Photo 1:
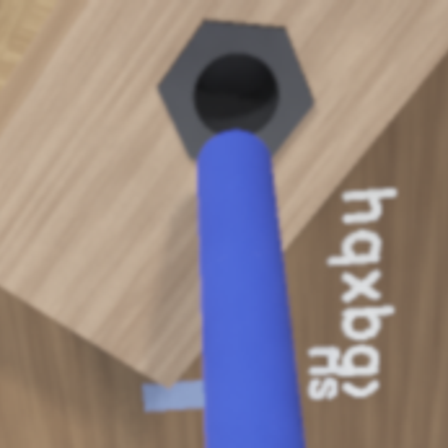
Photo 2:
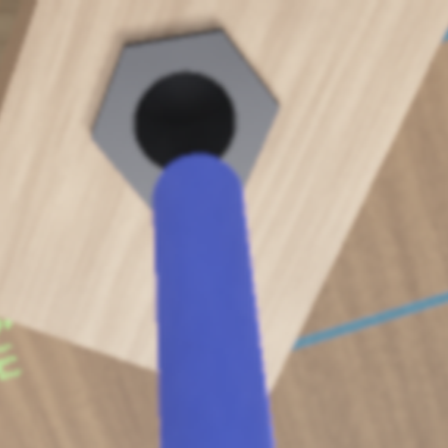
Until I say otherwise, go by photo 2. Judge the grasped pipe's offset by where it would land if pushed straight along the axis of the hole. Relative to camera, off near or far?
Near

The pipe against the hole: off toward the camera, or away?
toward the camera

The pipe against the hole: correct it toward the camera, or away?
away

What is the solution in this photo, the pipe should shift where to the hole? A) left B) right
A
